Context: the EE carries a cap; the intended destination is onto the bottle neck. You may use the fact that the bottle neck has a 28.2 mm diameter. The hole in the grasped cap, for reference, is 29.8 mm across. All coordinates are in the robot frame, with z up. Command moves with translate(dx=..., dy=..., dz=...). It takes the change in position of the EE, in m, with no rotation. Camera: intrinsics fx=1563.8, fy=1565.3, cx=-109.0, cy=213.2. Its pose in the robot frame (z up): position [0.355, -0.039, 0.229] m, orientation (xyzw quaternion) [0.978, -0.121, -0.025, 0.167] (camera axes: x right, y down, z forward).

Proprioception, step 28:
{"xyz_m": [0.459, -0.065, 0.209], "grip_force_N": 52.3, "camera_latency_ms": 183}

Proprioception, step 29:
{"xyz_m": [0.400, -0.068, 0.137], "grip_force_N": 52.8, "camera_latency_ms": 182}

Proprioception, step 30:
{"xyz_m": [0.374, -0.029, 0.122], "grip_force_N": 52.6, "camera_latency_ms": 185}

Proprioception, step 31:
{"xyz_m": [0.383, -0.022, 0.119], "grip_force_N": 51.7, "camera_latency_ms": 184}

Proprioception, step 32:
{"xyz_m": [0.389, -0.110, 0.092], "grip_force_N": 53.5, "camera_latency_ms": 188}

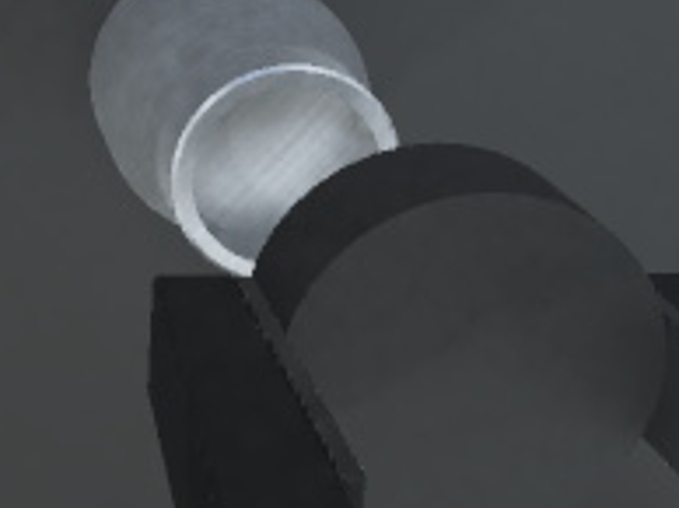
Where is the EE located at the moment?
[0.389, -0.110, 0.092]
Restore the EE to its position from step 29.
translate(dx=0.011, dy=0.042, dz=0.045)
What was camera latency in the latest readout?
188 ms
